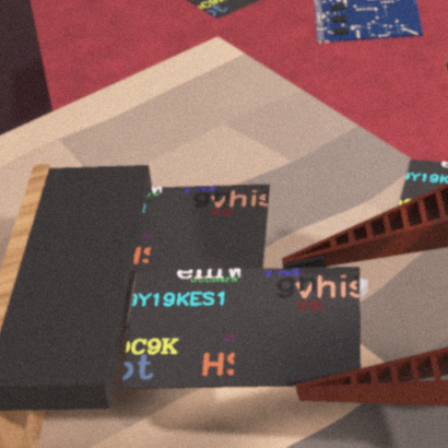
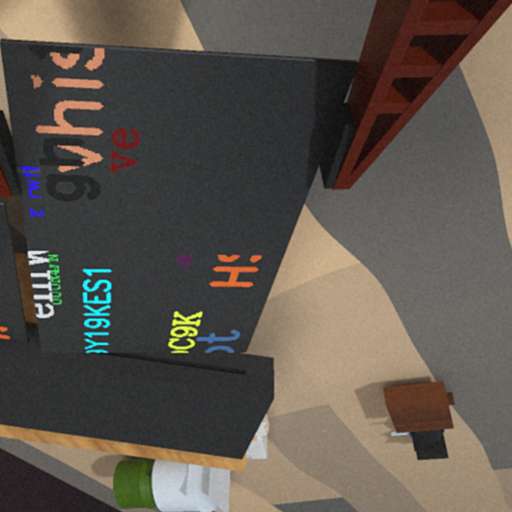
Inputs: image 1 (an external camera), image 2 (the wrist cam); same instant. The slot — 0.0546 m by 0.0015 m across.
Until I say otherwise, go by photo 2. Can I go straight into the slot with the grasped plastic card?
Not yet. Roll the grasped plastic card 10° clockwise, as seen from its back end. Then push it straight in.

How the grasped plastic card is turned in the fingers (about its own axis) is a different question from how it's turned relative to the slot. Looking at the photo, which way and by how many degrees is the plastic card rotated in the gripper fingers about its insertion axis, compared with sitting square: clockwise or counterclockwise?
counterclockwise, 3°

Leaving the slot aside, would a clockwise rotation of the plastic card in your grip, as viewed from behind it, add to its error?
No
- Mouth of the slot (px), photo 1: (120, 328)
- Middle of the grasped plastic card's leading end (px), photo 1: (129, 328)
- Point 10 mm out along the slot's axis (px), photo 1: (147, 327)
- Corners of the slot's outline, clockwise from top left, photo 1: (129, 279), (130, 282), (110, 380), (110, 377)
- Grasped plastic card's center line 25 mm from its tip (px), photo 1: (195, 326)
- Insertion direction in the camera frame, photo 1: [-1.00, 0.03, 0.07]
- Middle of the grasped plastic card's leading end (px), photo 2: (145, 351)
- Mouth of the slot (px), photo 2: (145, 357)
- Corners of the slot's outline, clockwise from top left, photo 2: (48, 341), (242, 369), (242, 374), (46, 346)
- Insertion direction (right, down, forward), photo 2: [-0.10, 0.64, 0.76]
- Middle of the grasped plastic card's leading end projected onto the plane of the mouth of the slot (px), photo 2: (145, 357)
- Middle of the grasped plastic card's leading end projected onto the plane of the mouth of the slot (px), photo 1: (120, 328)
